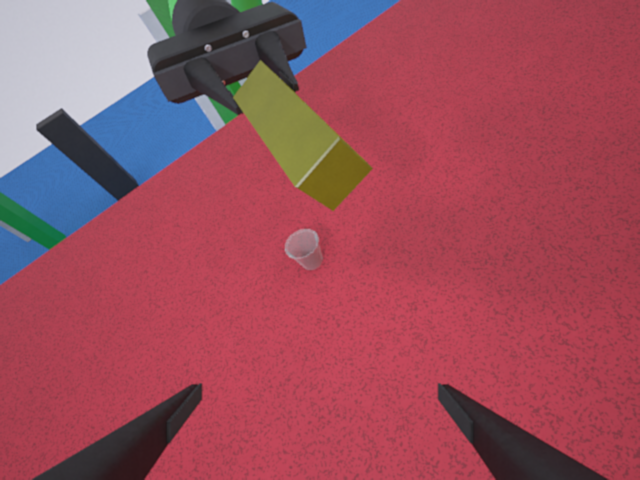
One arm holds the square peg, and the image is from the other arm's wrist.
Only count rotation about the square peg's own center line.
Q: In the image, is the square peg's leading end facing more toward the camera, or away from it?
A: Toward
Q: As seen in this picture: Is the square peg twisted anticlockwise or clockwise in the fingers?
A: Anticlockwise
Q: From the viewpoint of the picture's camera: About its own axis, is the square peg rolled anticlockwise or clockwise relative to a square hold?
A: Anticlockwise
